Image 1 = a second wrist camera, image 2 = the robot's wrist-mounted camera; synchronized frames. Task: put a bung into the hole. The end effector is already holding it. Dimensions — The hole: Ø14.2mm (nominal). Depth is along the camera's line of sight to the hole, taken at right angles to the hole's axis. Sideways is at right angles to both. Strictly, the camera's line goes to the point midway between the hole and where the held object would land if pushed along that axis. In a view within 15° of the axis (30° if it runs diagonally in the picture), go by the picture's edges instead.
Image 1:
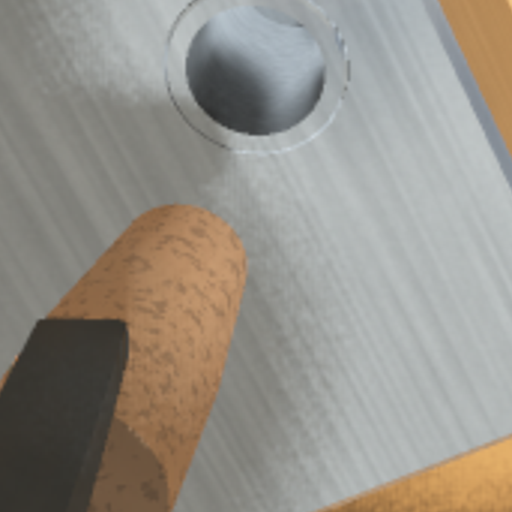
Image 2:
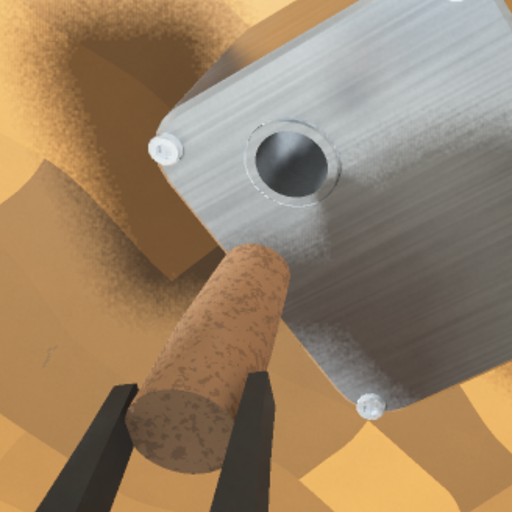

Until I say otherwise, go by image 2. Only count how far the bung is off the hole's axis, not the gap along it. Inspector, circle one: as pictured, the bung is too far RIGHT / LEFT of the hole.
Right
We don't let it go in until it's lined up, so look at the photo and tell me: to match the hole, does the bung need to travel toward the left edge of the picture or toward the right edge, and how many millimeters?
Toward the left edge, 3.4 mm
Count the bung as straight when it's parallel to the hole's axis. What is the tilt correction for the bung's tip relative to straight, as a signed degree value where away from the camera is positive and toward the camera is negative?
+2.8°
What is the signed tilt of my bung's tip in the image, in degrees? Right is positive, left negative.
-1.7°
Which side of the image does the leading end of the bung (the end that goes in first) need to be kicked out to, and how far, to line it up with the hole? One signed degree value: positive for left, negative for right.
-1.7°
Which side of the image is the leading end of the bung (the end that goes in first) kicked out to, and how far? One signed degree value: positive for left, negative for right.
1.7°
